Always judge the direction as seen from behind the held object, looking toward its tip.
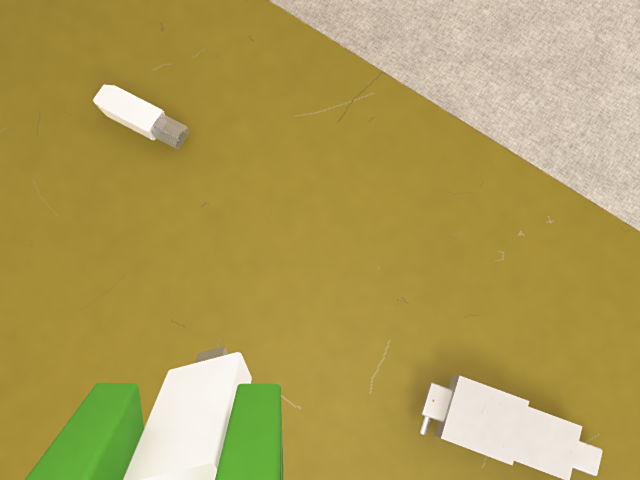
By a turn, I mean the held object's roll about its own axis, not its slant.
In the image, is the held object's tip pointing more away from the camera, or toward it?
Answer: away
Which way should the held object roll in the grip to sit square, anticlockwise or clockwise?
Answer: clockwise
